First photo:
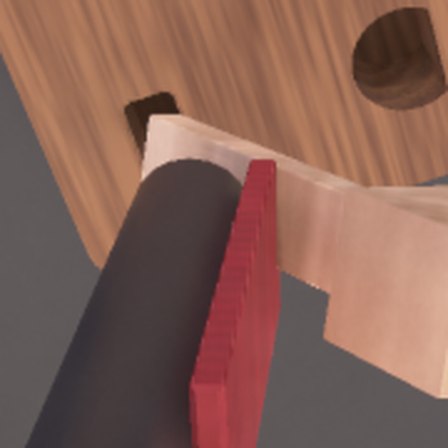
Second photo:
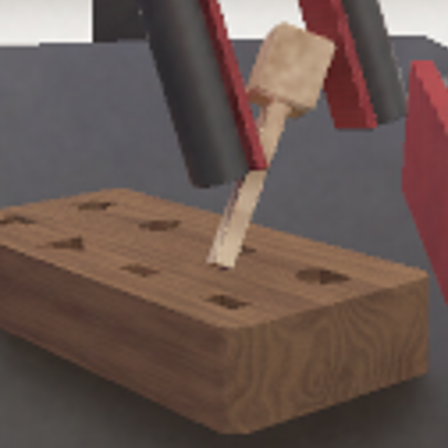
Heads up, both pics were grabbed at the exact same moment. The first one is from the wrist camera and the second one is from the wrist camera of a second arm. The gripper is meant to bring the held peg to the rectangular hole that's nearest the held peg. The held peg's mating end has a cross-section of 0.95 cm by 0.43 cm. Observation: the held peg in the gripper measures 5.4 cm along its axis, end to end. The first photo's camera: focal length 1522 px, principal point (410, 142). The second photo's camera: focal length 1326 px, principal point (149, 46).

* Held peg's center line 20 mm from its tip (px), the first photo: (273, 207)
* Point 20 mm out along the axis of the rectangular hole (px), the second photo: (224, 207)
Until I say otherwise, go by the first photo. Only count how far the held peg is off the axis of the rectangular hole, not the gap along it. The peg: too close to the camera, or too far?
Too close
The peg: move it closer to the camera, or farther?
Farther
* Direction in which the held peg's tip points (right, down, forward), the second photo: [-0.35, 0.91, -0.23]
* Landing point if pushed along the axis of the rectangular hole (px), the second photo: (220, 298)
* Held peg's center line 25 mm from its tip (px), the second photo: (258, 156)
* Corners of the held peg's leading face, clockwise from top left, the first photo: (149, 114), (184, 115), (172, 201), (138, 202)
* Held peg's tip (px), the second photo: (219, 266)
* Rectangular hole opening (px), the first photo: (162, 139)
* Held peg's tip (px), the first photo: (161, 158)
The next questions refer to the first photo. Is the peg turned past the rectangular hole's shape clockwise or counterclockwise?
clockwise
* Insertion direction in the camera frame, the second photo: [0.02, 0.99, 0.11]
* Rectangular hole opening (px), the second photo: (225, 300)
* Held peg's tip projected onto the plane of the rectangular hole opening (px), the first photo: (155, 127)
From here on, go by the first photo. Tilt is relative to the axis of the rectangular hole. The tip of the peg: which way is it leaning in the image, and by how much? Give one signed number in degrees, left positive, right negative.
29°
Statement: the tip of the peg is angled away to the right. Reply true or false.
false
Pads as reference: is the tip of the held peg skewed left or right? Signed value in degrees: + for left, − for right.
41
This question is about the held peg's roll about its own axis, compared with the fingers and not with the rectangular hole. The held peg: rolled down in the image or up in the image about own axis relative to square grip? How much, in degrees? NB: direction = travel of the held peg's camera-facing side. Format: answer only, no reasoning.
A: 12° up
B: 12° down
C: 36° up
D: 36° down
A
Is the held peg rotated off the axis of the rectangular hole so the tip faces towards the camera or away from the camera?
Away
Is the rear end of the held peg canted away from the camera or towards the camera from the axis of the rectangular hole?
Towards
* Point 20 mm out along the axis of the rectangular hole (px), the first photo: (180, 236)
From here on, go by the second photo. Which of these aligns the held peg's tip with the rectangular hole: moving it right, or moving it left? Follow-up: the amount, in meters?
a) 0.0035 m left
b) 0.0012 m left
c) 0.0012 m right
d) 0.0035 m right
c
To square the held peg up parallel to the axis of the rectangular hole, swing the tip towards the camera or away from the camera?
Away
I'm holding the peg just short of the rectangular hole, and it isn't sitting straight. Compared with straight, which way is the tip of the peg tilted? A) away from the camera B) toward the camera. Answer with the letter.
B
